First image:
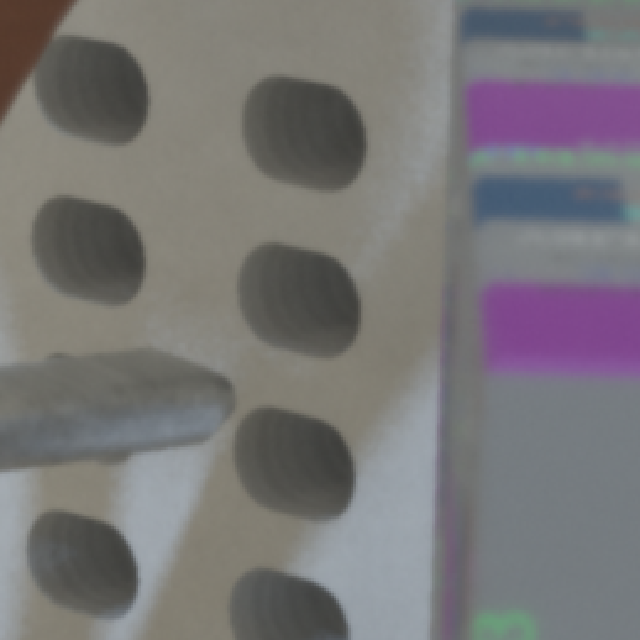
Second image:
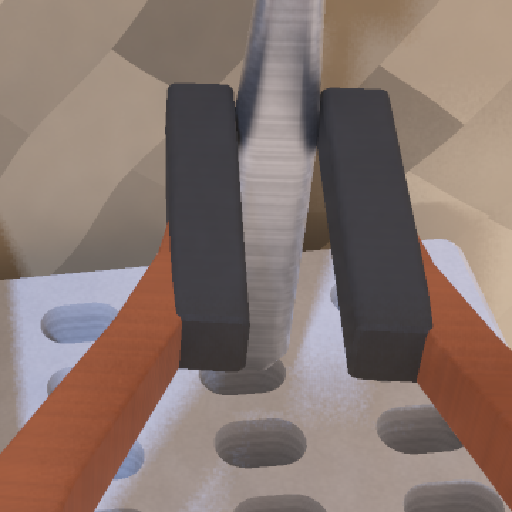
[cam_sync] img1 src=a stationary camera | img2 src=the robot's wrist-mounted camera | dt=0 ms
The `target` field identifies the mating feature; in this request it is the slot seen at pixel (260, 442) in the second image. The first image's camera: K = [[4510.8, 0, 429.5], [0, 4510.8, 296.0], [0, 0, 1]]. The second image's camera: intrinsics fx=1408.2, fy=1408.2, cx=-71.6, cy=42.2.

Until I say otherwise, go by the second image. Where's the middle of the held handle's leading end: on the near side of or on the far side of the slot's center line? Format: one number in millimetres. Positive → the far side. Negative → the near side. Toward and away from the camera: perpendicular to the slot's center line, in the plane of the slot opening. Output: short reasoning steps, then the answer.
The second image: leading end at (248, 360), slot at (260, 442)
The first image: leading end at (207, 391), slot at (298, 300)
Let g be the gap along the axis, d the offset away from the second image's camera, and s the offset to the right in the second image
s ≈ -1.7 mm
In the second image it looks 11.4 mm out along the axis: 0.65 g + 0.76 d = 11.4
In the first image it looks 5.3 mm across the axis (down is positive): 0.85 d - 0.53 s = 5.3
Solving: g = 11.5 mm, d = 5.2 mm
Final answer: 5.2
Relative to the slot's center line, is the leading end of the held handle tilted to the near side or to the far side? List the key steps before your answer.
If it were straight, the held handle would be seen about 44° from end-on
It's seen about 40° from end-on
Its rear end leans 44 - 40 = 4° to the near side, so its leading end points to the far side
Final answer: Far side
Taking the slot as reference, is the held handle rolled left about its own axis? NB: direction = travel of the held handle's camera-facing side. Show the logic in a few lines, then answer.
Across its leading end, its midline runs from (226, 358) to (270, 361)
Matched to the slot, that would run from (226, 361) to (270, 359)
So it's rolled about 8° left
Final answer: Yes
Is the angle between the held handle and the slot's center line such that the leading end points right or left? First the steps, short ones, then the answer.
Leading end at (248, 360)
50 mm back along its center line: (278, 94)
If it were straight, that would be at (249, 77)
The difference has a component of 29.5 px right
At about 8.29 px/mm, that's 29.5 / 8.29 = 3.6 mm
Its rear end leans asin(3.6 / 50) = 4° that way, so its leading end points left
Final answer: Left
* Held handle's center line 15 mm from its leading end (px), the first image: (68, 409)
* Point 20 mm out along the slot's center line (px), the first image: (128, 341)
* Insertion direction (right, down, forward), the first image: [0.64, -0.16, 0.76]
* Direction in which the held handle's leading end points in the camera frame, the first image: [0.67, -0.08, 0.73]
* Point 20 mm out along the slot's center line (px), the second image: (261, 345)
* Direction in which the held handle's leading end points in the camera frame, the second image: [0.06, 0.79, 0.61]
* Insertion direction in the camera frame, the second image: [0.12, 0.83, 0.55]
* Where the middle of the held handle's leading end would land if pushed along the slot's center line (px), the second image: (248, 414)
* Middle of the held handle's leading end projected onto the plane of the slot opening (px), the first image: (302, 366)
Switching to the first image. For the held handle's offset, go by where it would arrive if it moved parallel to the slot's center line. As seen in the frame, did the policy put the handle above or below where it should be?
Below
